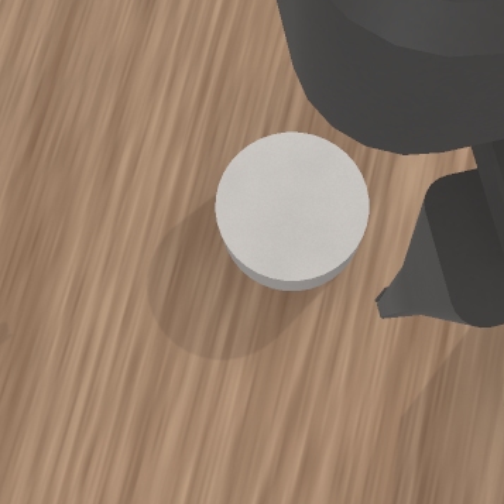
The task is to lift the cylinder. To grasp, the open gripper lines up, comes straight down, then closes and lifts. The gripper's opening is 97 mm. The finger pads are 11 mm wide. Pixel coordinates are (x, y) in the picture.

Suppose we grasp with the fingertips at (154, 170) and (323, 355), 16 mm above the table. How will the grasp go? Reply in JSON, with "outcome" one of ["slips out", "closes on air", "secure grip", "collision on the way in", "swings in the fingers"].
{"outcome": "slips out"}
